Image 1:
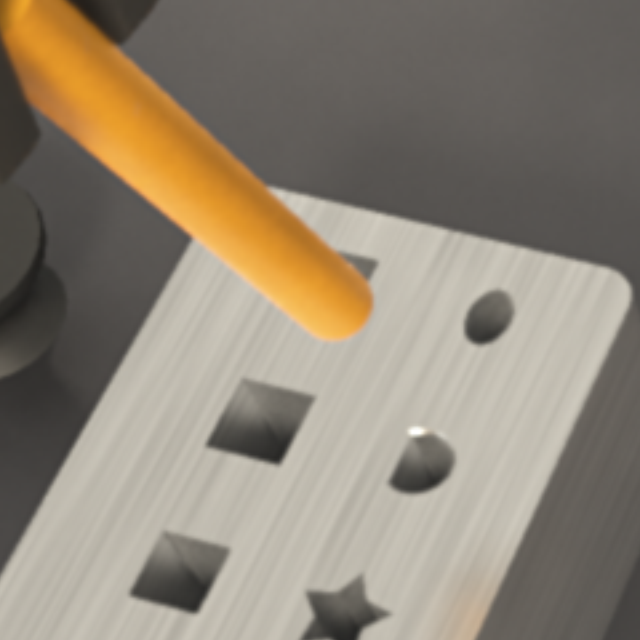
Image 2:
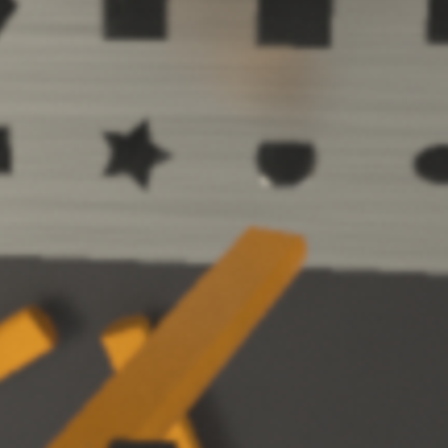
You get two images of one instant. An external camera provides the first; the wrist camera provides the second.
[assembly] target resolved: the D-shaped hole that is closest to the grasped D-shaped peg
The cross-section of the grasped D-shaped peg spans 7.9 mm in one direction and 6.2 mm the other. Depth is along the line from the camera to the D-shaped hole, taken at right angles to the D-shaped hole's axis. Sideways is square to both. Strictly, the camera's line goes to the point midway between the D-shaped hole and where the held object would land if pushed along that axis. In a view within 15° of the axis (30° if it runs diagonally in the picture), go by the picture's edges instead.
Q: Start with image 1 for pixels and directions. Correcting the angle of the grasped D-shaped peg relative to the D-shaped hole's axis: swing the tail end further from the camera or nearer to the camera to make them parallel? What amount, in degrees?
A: 12 deg further

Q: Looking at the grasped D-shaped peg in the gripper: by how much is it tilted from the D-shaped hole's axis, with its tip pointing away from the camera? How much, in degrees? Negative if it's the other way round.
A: 12

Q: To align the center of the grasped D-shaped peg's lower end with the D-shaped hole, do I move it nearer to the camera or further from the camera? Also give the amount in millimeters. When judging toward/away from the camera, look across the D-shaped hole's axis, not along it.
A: 0 mm

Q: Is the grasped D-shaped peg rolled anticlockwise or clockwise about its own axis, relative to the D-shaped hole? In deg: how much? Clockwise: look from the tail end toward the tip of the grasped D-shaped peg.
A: 2 deg clockwise

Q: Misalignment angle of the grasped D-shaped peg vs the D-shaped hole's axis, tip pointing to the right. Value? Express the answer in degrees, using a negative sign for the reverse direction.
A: 10
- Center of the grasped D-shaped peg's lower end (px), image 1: [336, 304]
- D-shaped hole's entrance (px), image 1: [418, 461]
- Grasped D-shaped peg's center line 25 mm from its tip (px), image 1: [241, 220]
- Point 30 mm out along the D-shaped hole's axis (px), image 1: [344, 318]
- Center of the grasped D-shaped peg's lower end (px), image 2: [274, 247]
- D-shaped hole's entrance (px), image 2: [286, 159]
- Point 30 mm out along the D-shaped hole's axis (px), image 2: [276, 239]
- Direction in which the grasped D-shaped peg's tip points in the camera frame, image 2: [0.43, -0.48, 0.76]
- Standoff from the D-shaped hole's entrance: 33 mm
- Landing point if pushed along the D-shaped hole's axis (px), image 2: [285, 159]
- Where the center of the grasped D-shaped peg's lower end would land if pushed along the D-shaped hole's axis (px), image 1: [417, 461]
